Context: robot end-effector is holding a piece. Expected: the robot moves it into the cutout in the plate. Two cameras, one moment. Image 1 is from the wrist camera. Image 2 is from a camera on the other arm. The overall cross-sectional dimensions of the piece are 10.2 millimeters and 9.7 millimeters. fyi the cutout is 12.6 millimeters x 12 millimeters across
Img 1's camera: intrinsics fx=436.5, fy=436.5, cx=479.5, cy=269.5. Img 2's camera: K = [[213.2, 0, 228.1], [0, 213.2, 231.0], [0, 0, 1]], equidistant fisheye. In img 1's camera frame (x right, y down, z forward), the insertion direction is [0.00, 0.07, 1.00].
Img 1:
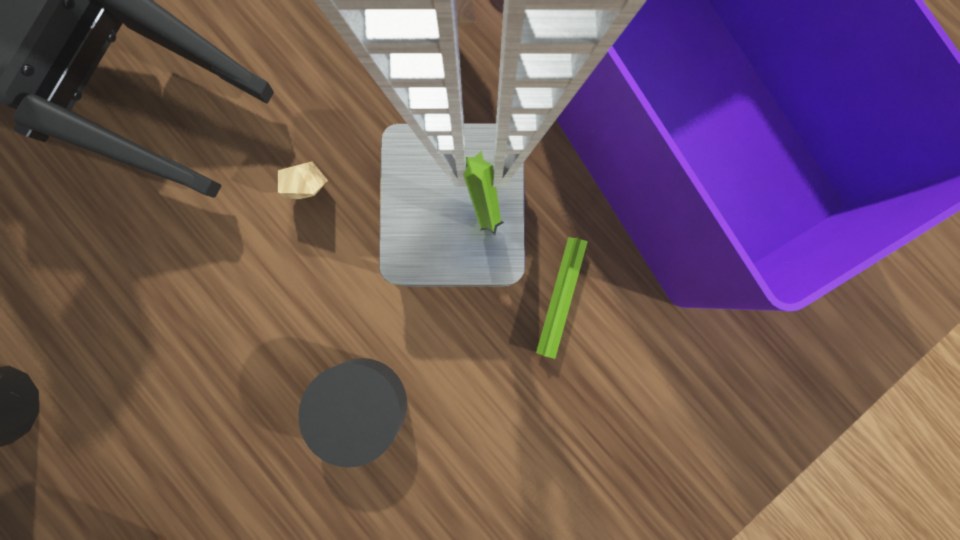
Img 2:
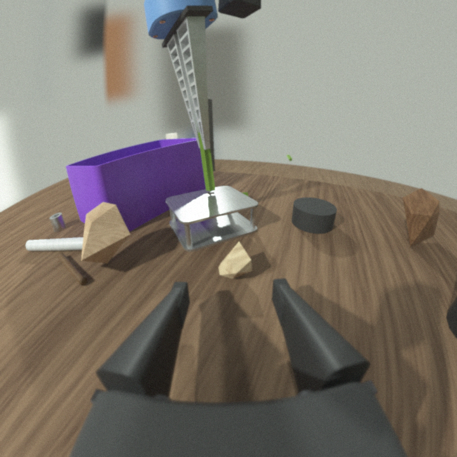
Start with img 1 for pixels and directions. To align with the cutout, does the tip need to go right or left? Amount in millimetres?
Right, 1 mm
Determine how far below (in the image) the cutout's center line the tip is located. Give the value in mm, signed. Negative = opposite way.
0
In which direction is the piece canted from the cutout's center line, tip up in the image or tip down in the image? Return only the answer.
Down
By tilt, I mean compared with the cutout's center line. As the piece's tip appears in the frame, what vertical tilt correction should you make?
Tip tilted up
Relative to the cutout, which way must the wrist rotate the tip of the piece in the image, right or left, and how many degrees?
Left, 5 degrees
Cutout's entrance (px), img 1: (490, 222)
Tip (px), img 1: (489, 221)
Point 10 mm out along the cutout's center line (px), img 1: (491, 218)
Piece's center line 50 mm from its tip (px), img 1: (480, 180)
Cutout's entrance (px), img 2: (210, 193)
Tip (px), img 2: (211, 189)
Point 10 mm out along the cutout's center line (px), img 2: (210, 184)
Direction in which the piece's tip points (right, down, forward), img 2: [0.08, 0.79, 0.61]
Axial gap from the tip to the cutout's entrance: 4 mm
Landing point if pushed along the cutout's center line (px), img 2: (211, 193)
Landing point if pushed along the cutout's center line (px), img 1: (489, 223)
